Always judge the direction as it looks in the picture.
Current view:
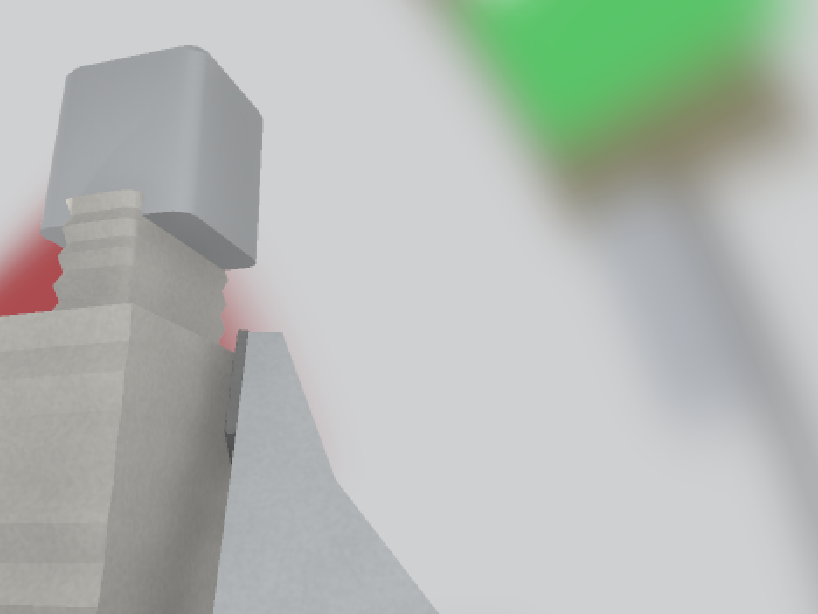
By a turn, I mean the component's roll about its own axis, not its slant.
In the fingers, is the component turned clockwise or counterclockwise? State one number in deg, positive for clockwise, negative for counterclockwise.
-18

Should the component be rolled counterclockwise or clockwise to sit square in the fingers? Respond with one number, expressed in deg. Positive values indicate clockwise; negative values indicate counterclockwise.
18
